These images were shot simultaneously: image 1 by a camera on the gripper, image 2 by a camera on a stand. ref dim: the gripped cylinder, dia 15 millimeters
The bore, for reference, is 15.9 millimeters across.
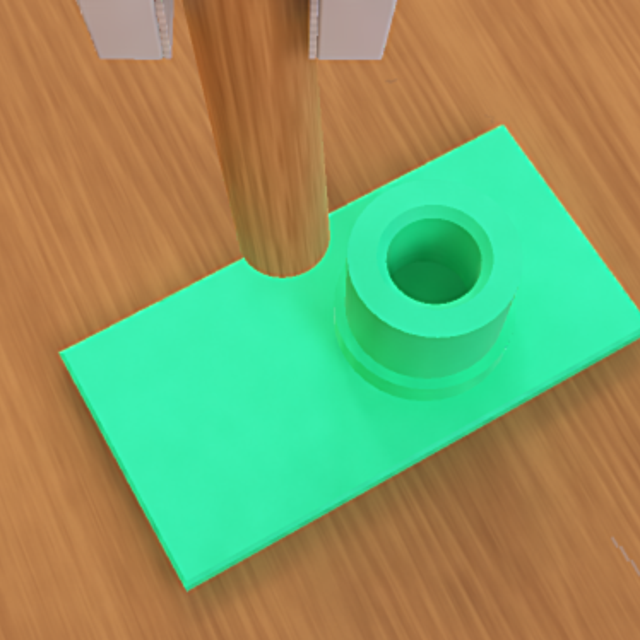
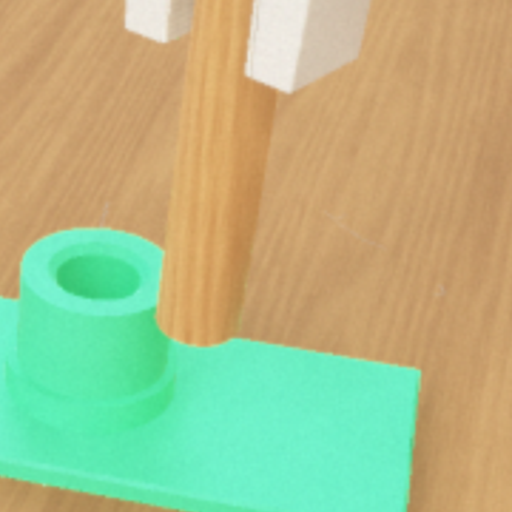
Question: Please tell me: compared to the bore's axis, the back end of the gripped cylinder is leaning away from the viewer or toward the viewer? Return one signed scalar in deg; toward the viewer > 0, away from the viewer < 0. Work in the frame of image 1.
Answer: -2
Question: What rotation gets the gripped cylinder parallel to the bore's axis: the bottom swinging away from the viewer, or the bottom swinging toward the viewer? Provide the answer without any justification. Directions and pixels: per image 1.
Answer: away
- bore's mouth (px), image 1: [435, 256]
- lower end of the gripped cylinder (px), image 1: [284, 236]
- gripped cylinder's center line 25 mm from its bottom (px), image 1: [270, 149]
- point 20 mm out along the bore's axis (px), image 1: [447, 195]
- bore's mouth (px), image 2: [99, 270]
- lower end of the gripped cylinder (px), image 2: [198, 319]
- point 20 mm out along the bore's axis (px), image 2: [106, 178]
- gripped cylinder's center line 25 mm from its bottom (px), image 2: [214, 204]
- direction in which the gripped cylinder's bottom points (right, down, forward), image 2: [-0.03, 0.79, 0.62]
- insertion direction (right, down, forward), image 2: [-0.03, 0.82, 0.57]
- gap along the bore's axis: 2.9 mm
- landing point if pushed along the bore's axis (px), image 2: [196, 332]
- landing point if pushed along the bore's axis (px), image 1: [284, 245]
